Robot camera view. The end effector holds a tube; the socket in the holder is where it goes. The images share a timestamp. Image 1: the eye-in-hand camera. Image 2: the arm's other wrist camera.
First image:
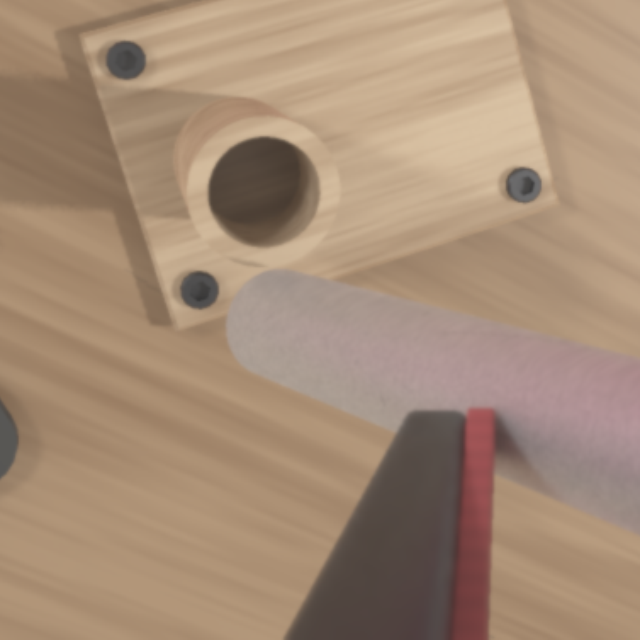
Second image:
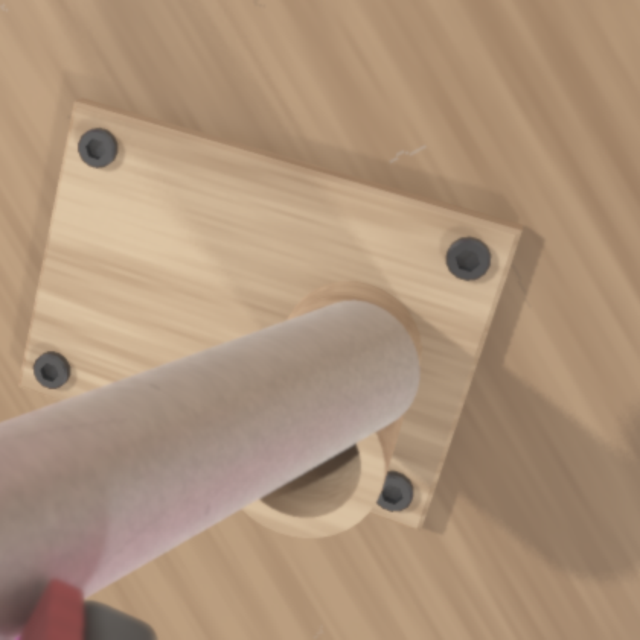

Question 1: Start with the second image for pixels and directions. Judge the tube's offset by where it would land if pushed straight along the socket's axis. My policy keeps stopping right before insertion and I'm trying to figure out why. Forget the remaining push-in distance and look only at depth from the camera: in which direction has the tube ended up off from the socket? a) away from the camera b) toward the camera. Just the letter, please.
b
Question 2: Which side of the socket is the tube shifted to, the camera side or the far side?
The camera side, 16 mm.
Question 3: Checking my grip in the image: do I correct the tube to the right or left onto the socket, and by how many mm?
Left, 2 mm
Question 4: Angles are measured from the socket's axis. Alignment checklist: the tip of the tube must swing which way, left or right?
left
